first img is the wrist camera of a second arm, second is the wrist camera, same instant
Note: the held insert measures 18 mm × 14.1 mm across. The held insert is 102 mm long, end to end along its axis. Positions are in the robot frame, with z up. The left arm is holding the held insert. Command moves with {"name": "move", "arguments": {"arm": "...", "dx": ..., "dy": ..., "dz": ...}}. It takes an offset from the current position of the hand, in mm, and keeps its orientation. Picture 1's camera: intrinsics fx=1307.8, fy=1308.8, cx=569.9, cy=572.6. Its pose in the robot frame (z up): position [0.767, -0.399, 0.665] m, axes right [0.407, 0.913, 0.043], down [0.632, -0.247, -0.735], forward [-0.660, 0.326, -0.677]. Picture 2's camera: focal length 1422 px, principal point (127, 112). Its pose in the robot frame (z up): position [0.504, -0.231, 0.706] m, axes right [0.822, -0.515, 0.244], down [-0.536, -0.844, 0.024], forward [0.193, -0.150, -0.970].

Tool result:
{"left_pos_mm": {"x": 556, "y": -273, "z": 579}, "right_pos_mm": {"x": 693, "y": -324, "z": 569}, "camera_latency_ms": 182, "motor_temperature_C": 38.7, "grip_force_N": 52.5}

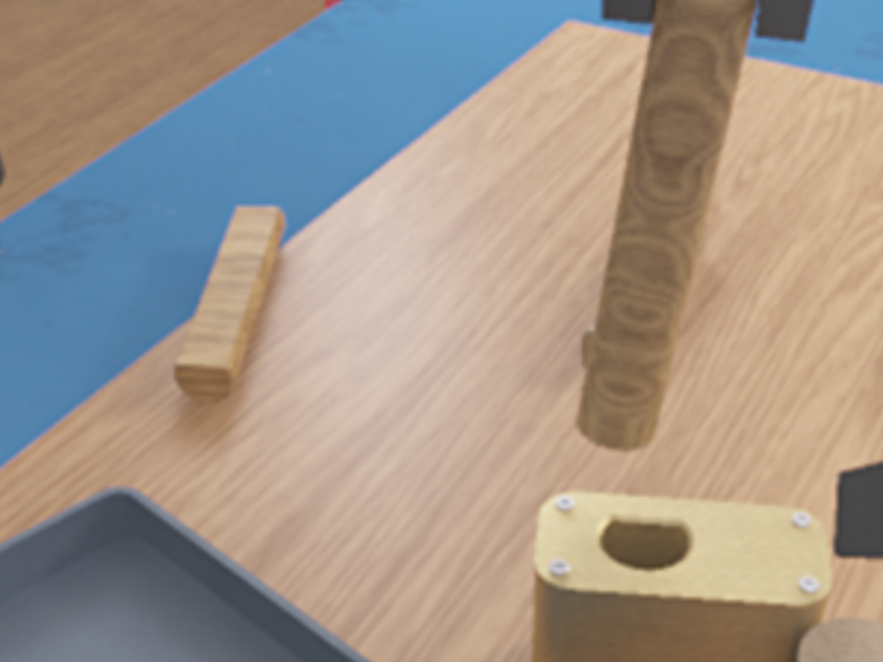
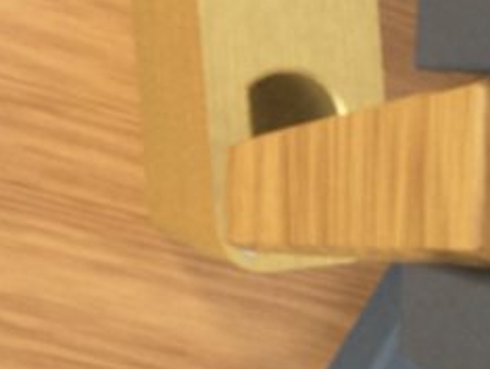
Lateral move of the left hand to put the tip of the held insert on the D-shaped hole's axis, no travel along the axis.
{"name": "move", "arguments": {"arm": "left", "dx": 16, "dy": 1, "dz": 0}}
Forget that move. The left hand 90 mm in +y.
{"name": "move", "arguments": {"arm": "left", "dx": 0, "dy": 90, "dz": 0}}
